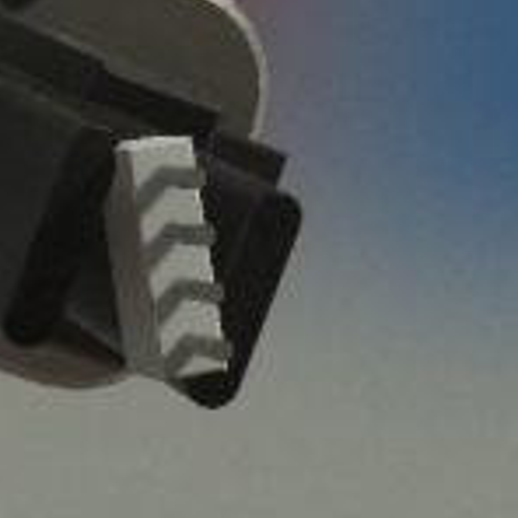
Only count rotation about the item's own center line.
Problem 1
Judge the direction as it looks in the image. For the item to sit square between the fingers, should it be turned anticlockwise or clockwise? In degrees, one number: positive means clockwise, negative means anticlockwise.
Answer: +28.3
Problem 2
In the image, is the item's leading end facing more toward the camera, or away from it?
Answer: Toward
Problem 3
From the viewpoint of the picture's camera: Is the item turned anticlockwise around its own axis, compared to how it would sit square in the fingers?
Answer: Yes
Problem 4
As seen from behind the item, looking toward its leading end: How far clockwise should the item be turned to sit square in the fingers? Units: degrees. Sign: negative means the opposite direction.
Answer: -28.3
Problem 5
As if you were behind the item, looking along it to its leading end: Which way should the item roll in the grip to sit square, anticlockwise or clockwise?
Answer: Anticlockwise
